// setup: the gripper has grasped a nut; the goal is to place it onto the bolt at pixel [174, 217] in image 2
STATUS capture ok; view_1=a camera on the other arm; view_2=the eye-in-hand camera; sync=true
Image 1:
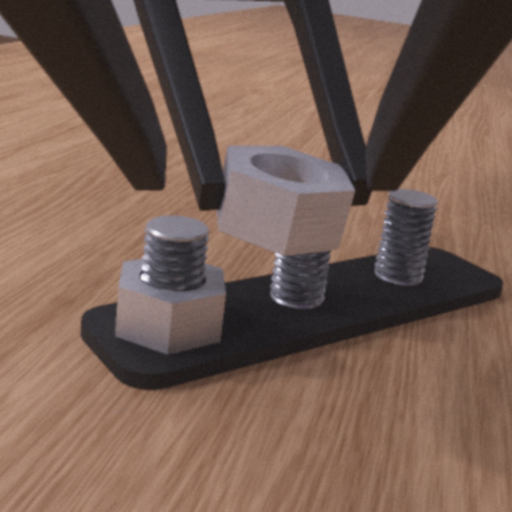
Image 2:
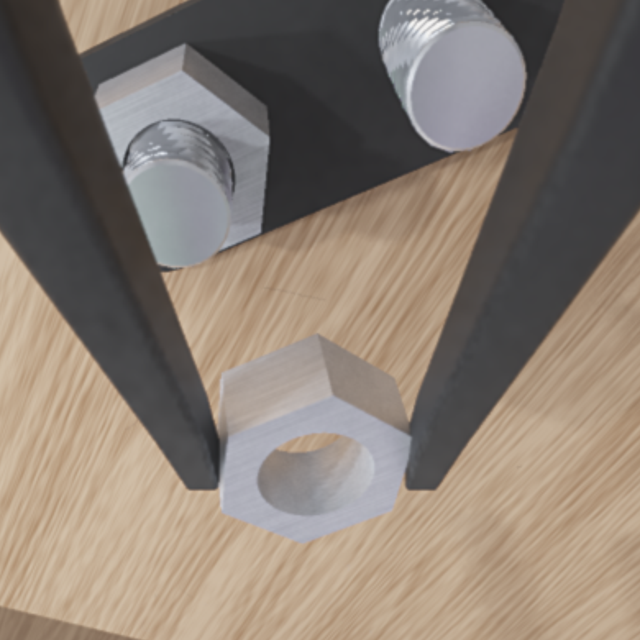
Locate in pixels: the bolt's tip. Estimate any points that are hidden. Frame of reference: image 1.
(178, 225)
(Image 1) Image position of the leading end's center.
(275, 226)
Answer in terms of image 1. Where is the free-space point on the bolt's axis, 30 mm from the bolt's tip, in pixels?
(186, 130)
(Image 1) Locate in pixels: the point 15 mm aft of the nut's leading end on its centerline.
(287, 174)
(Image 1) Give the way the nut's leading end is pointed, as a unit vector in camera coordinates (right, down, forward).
[-0.21, 0.91, 0.35]
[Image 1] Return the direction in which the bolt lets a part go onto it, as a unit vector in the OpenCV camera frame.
[-0.13, 0.94, 0.31]
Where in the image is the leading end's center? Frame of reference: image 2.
(303, 412)
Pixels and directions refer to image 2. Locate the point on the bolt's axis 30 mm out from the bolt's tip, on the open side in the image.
(163, 308)
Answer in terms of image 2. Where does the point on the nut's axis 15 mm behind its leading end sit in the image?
(314, 468)
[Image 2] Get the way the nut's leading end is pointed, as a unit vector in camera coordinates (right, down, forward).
[-0.16, -0.73, 0.66]
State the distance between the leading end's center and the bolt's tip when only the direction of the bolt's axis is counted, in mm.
13.4 mm
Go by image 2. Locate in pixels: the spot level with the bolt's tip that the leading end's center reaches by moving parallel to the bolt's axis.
(299, 372)
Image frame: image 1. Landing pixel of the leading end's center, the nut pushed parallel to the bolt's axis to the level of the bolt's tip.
(269, 271)
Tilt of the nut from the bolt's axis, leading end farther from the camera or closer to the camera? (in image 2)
Closer
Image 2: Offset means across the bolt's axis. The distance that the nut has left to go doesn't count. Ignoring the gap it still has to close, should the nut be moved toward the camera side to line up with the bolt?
Yes
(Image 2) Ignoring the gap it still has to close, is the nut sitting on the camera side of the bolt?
No
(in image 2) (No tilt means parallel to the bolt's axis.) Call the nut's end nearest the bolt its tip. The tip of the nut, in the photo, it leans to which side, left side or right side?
left
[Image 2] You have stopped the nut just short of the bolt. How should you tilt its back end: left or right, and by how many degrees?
Left, 4°
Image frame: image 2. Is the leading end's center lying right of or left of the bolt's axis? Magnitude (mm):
Right, 22.6 mm
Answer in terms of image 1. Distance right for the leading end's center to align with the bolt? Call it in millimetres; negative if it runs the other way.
-27.8
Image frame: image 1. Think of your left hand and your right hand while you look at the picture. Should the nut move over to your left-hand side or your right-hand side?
It should move over to the left-hand side.
